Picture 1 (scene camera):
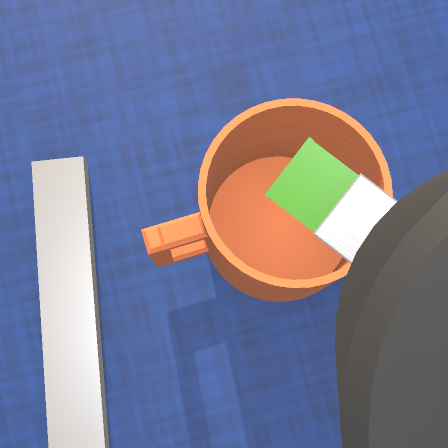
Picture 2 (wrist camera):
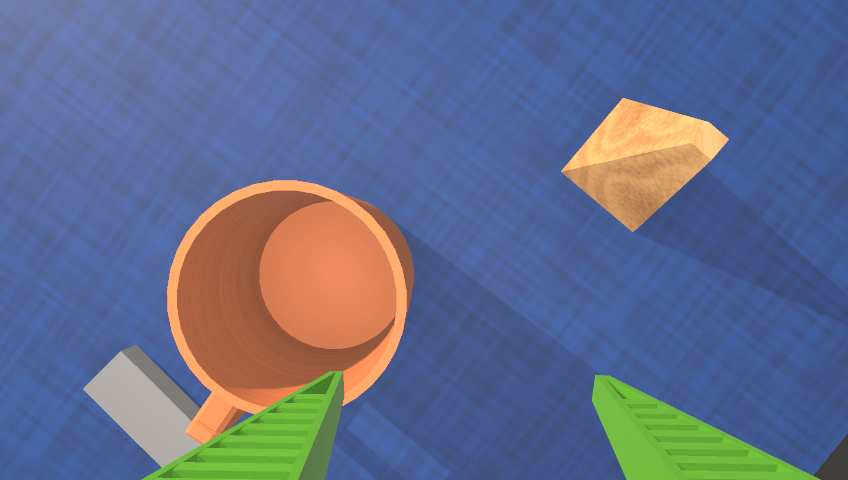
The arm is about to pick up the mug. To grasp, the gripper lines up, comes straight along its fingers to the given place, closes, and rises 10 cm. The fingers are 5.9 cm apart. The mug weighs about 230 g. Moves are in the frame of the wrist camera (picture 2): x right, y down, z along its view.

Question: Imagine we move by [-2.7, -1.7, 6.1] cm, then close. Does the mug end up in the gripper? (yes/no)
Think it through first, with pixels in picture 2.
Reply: Open fingertips: [300, 285] and [459, 287]
Their height above the table: 7.6 cm
Way in: clear.
The fingers overlap it by 0.8 cm from their tips.
Width at the pads: 0.4 cm
Once gripped, the pads press on it head-on.
Weight: about 230 g
Center of mass: [312, 293]
The pads can hold that.
Answer: yes

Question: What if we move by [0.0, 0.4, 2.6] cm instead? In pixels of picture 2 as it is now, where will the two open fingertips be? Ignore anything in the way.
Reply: [359, 370] and [560, 373]

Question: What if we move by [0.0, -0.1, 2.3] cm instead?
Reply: [358, 354] and [563, 357]

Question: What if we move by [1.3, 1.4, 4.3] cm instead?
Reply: [404, 385] and [583, 388]

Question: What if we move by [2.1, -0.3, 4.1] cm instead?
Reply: [429, 334] and [610, 336]

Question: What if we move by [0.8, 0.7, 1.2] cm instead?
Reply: [381, 394] and [606, 397]

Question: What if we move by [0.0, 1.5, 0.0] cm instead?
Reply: [343, 448] and [593, 452]

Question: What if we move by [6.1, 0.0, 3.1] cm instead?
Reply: [561, 351] and [755, 354]
